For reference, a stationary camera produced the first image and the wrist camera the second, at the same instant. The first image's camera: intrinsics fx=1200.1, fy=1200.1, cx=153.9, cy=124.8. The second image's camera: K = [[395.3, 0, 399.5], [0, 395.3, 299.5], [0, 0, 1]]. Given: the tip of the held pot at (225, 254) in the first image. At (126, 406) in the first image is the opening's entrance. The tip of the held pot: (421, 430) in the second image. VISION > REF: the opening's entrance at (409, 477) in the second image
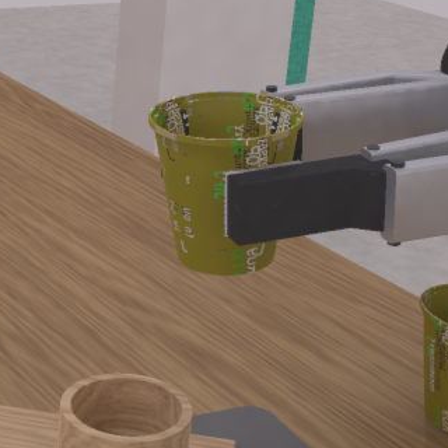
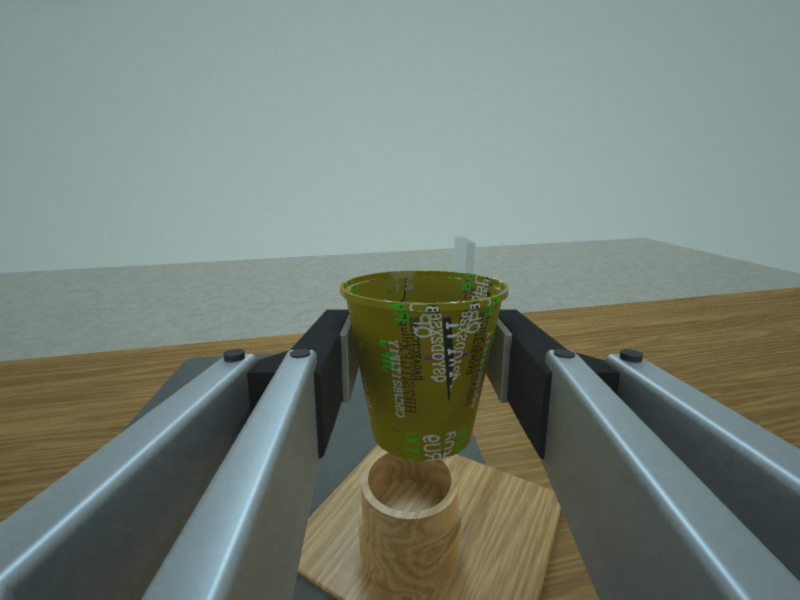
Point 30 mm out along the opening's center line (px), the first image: (133, 329)
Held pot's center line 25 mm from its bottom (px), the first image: (225, 188)
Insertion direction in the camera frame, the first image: [-0.08, 0.95, 0.29]
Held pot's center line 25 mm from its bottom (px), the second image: (422, 363)
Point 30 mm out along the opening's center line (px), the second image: (409, 424)
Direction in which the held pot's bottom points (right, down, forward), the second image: [0.00, 0.97, 0.23]
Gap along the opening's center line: 53.7 mm
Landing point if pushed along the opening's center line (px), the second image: (419, 543)
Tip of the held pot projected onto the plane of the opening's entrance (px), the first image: (211, 389)
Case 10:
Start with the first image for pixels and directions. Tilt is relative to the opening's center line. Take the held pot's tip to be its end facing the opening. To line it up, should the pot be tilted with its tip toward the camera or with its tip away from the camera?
Tilt it 2.3° with its tip toward the camera.
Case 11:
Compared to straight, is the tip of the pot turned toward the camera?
No
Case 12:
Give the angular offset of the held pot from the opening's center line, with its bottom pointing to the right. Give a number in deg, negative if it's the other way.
+5.5
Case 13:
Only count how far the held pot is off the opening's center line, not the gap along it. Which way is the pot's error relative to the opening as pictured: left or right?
Right
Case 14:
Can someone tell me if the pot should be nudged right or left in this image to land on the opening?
It should be nudged left.
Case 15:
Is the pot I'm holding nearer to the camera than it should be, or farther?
It's farther than it should be.
